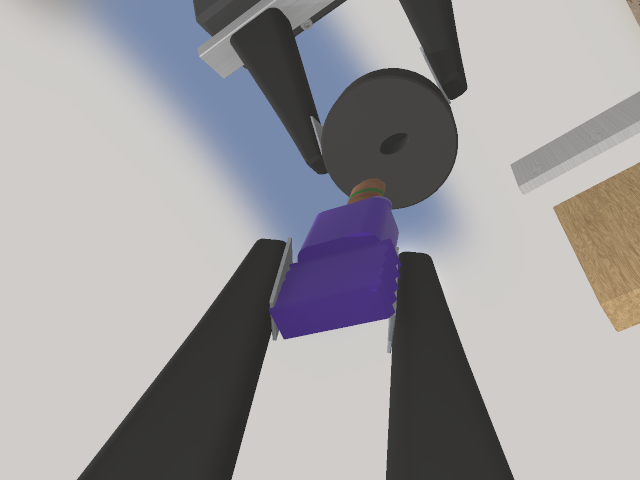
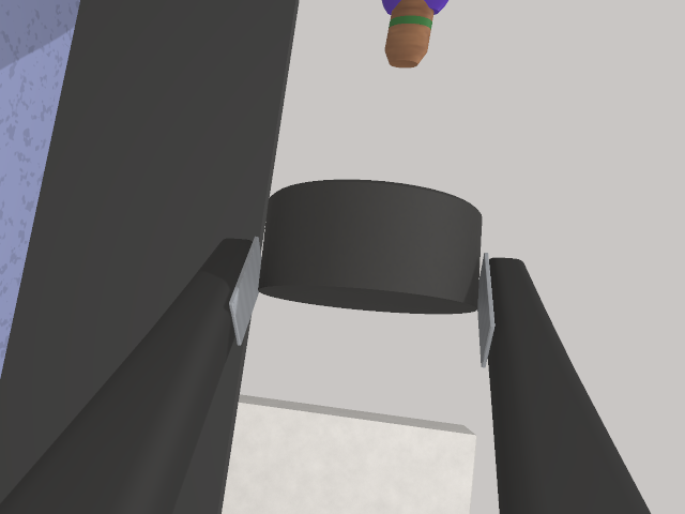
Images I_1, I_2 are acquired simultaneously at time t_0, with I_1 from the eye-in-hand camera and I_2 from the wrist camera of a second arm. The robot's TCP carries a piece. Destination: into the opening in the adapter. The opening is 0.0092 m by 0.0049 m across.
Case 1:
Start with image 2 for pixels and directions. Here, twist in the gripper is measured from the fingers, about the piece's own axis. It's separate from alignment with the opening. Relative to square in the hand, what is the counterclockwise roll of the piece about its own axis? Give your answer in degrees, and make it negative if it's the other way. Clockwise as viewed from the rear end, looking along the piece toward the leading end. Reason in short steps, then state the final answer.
Across its leading end, its midline runs from (389, 64) to (417, 64)
Square in the fingers, that would run from (391, 67) to (415, 60)
So it's rolled about 24° counterclockwise
Answer: 24
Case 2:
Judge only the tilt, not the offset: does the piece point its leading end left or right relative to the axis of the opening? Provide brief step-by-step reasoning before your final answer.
Leading end at (403, 64)
10 mm back along its center line: (411, 18)
If it were straight, that would be at (407, 16)
The difference has a component of 4.6 px right
At about 5.12 px/mm, that's 4.6 / 5.12 = 0.9 mm
Its rear end leans asin(0.9 / 10) = 5° that way, so its leading end points left
Answer: Left
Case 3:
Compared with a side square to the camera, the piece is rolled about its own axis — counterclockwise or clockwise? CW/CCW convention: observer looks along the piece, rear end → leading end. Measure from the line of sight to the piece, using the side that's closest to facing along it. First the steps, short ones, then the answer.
Across its leading end, its midline runs from (389, 64) to (417, 64)
Square to the camera, that would run from (389, 61) to (417, 66)
So it's rolled about 16° clockwise
Answer: Clockwise
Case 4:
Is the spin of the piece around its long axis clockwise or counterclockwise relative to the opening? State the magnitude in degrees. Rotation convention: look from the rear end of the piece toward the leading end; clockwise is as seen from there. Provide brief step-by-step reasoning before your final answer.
Across its leading end, its midline runs from (389, 64) to (417, 64)
Matched to the opening, that would run from (389, 62) to (417, 65)
So it's rolled about 11° clockwise
Answer: Clockwise, 11 degrees
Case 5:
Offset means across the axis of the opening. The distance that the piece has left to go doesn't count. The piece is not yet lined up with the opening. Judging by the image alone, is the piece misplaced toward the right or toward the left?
Toward the right
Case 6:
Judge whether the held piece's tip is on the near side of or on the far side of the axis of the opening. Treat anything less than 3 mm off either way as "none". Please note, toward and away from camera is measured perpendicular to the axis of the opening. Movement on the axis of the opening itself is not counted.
none
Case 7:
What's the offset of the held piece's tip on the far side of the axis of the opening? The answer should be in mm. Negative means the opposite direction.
-0.6
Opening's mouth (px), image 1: (394, 143)
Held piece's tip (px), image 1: (370, 184)
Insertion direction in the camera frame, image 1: [0.16, -0.41, 0.90]
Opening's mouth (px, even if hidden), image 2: (364, 210)
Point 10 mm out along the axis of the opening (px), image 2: (368, 159)
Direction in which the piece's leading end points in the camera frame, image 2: [-0.18, 0.96, -0.21]
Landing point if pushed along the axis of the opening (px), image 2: (391, 212)
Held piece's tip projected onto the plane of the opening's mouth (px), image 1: (378, 151)
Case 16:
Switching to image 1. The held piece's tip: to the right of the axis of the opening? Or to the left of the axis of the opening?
Left
